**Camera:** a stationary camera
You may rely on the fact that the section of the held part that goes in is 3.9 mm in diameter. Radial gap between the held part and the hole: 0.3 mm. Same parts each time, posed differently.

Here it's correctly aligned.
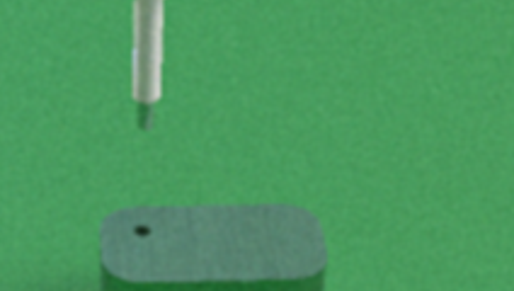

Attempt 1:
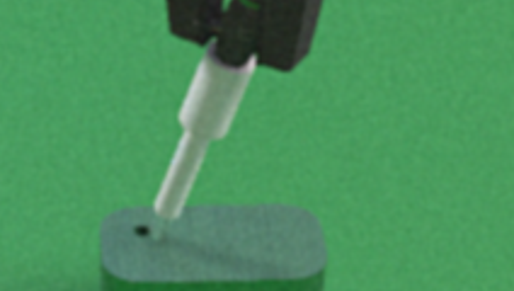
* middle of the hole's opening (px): (142, 230)

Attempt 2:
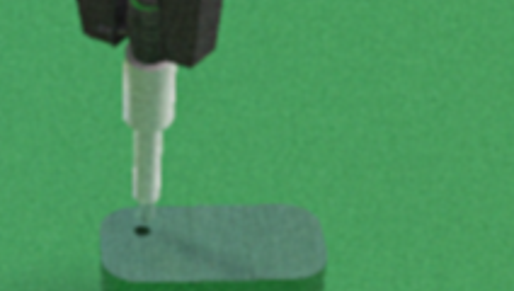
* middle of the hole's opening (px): (142, 230)

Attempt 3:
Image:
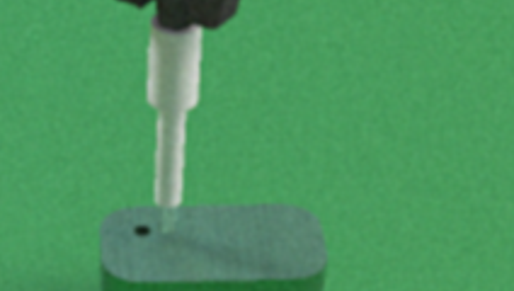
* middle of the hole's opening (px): (142, 230)

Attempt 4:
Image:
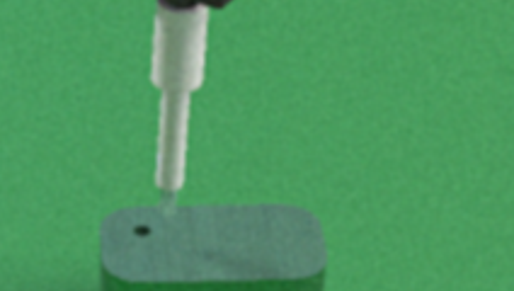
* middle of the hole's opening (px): (142, 230)

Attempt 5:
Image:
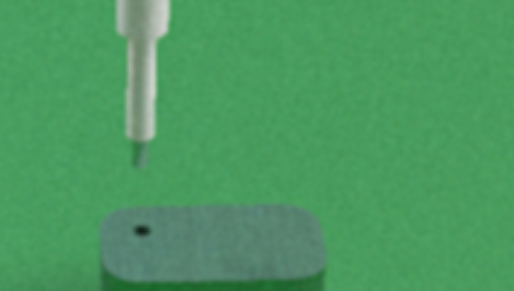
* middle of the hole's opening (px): (142, 230)

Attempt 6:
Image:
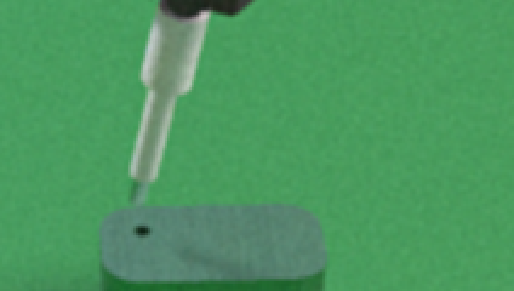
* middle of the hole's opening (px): (142, 230)

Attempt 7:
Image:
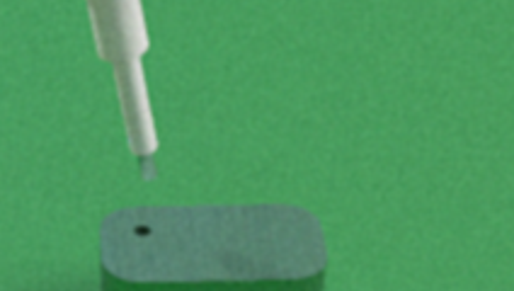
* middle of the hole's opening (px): (142, 230)
